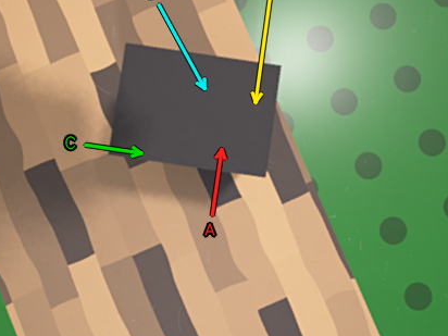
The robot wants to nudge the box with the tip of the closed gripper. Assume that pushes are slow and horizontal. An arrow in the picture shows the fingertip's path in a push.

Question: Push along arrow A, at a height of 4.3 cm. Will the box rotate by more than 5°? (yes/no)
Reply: yes
